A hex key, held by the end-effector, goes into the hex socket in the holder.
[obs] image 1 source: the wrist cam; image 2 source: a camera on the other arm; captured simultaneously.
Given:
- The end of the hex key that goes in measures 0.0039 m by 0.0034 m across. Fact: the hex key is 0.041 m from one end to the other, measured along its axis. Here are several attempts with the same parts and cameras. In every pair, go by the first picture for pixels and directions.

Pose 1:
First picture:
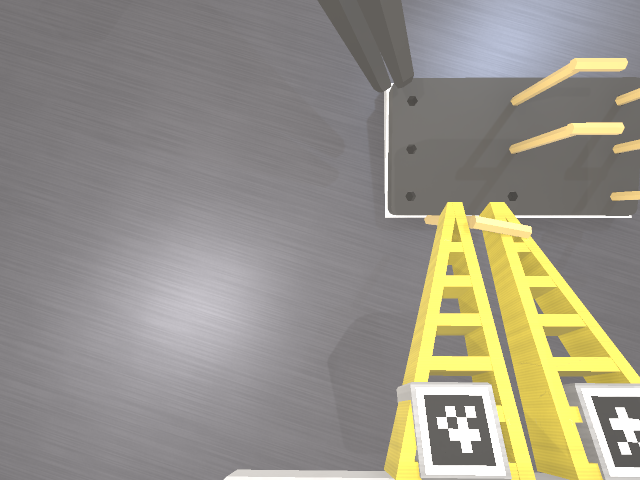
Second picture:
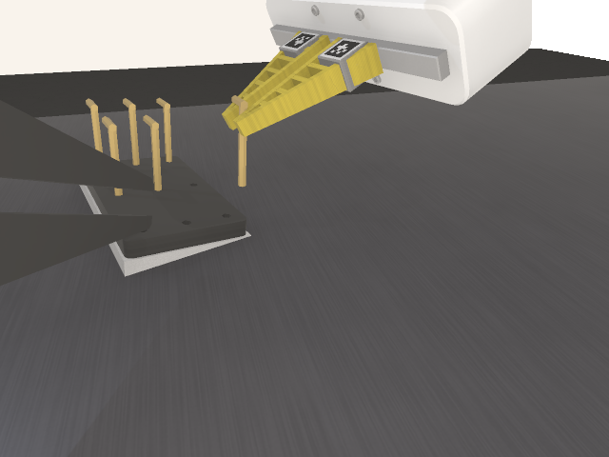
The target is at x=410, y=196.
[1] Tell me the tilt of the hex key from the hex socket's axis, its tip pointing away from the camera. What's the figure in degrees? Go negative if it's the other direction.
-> -2
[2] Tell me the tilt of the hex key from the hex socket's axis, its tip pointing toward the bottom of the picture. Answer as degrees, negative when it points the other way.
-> 0
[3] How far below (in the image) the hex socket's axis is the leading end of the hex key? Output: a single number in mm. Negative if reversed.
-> 10
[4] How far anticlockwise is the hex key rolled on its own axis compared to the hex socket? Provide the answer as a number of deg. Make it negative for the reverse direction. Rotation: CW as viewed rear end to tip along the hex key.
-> -10
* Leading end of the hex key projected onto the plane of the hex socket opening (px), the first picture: x=419, y=219

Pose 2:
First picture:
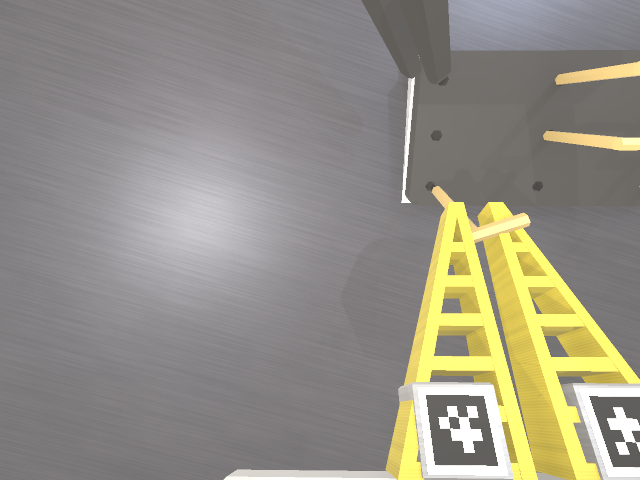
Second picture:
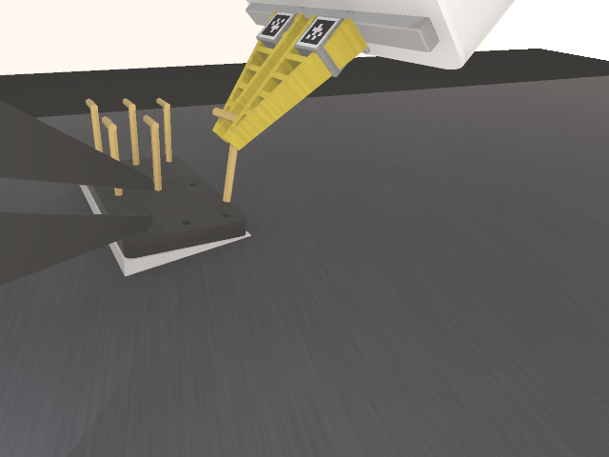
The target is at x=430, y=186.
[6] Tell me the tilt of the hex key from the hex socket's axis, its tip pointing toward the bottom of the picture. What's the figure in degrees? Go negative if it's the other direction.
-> -6
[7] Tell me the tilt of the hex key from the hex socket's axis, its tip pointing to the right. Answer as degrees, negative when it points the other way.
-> 1
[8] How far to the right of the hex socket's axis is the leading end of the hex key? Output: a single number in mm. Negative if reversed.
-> 0
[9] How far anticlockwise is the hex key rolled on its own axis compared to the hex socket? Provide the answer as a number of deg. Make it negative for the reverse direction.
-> 22
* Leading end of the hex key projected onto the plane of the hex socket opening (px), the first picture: x=430, y=186

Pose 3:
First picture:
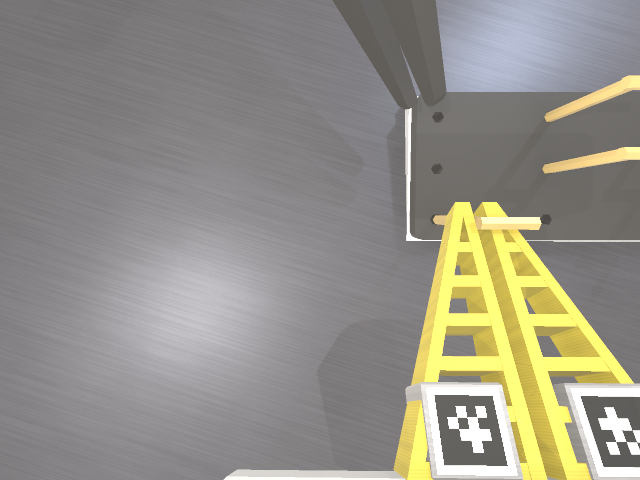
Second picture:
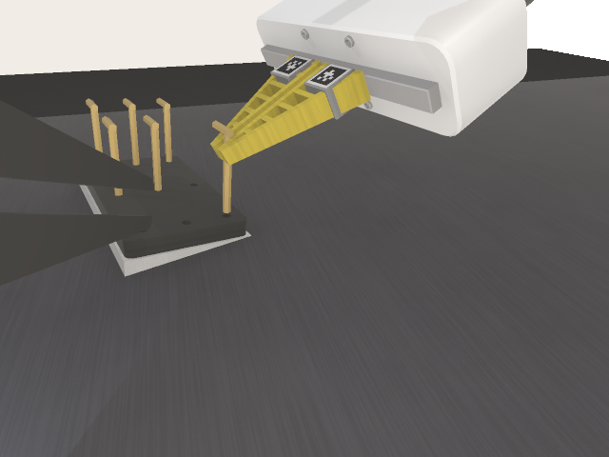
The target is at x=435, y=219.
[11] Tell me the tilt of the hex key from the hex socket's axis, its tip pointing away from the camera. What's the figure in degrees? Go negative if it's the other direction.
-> 0
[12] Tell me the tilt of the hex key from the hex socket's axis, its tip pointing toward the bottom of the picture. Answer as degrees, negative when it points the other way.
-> 0
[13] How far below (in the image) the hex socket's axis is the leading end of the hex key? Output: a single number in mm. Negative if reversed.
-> 0
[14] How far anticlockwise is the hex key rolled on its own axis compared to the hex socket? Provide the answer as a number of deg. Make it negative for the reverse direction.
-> 0
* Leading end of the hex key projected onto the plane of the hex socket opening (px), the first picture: x=435, y=219

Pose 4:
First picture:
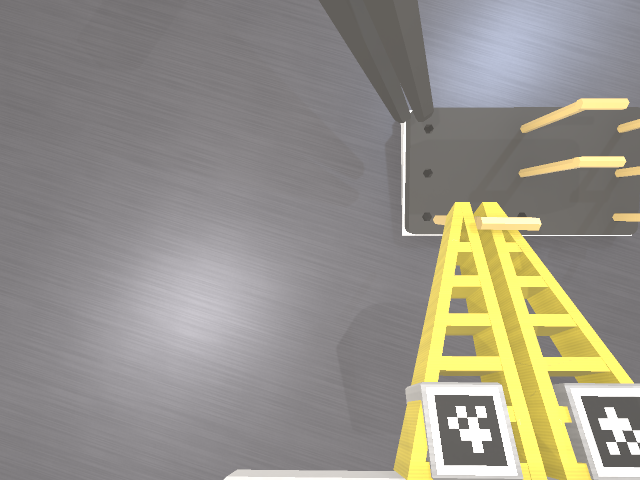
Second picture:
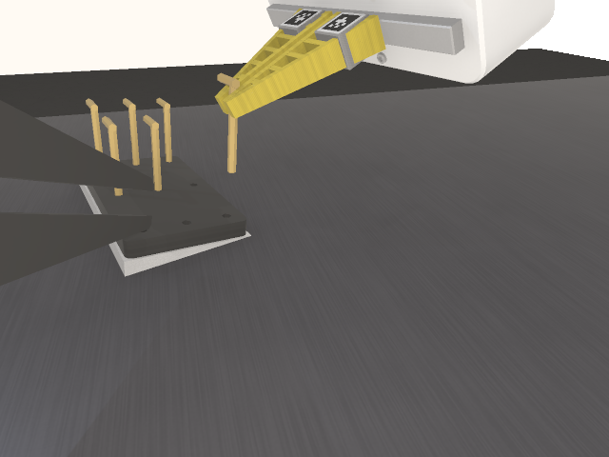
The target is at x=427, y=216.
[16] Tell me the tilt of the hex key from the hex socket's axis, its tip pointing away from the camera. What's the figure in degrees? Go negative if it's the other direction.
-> 0
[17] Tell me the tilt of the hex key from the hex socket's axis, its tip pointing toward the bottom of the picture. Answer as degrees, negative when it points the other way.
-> 0
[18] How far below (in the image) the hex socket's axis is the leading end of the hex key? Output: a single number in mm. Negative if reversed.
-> 1
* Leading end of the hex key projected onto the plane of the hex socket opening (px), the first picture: x=420, y=218

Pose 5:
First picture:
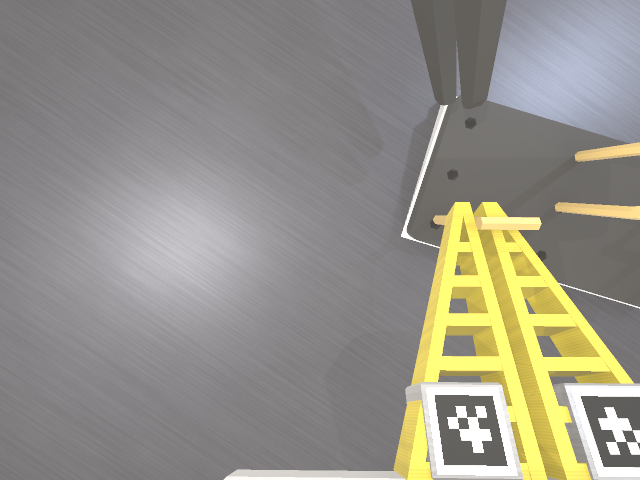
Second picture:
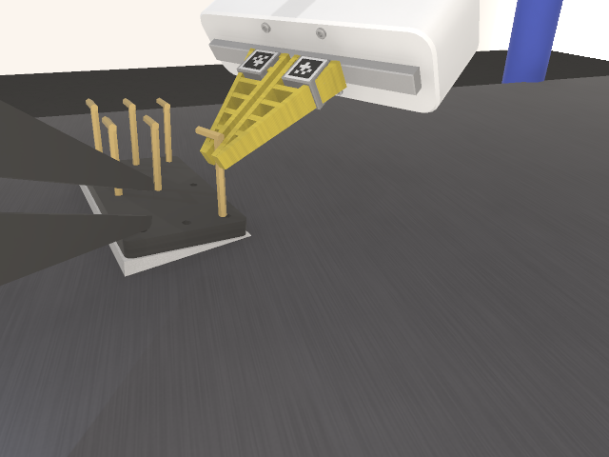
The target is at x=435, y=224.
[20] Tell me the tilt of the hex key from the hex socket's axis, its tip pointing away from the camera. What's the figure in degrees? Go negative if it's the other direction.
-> 0
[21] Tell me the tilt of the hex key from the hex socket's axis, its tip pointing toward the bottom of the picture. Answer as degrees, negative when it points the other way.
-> 4
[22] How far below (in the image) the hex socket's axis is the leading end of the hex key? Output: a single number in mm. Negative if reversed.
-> -2
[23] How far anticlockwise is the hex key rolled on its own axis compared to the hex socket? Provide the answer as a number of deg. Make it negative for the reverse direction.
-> 16
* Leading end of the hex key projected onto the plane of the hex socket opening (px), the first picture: x=437, y=219

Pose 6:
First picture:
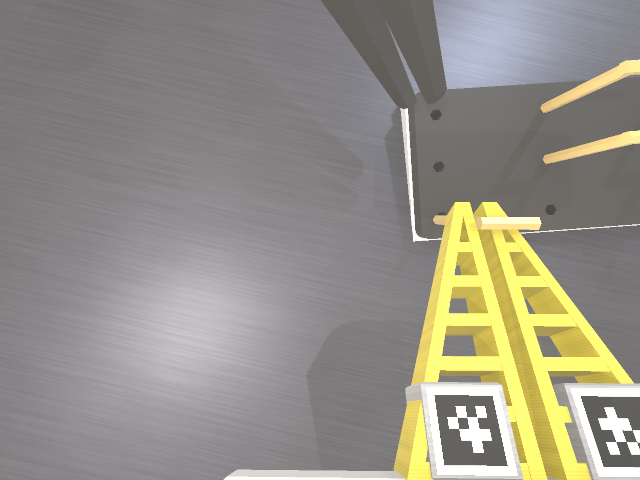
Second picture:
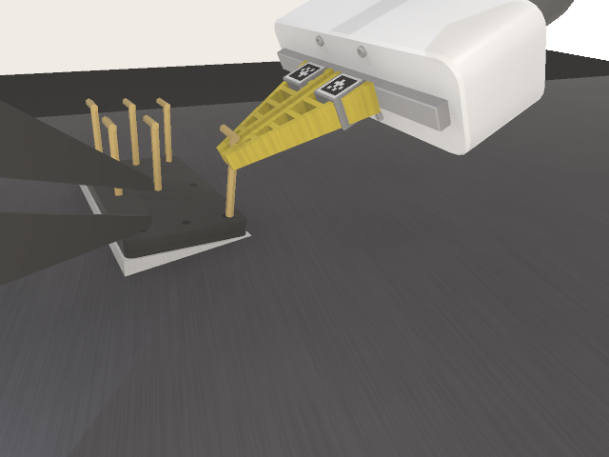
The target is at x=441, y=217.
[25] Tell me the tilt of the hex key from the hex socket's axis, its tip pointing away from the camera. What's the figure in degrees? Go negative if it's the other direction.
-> 2
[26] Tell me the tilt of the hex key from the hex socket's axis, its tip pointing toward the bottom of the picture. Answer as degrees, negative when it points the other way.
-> -1
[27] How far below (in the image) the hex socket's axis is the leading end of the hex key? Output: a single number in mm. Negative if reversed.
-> 1
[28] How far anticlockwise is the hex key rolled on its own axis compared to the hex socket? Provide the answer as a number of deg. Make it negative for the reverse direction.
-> -4
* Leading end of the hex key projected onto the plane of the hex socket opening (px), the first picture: x=437, y=219
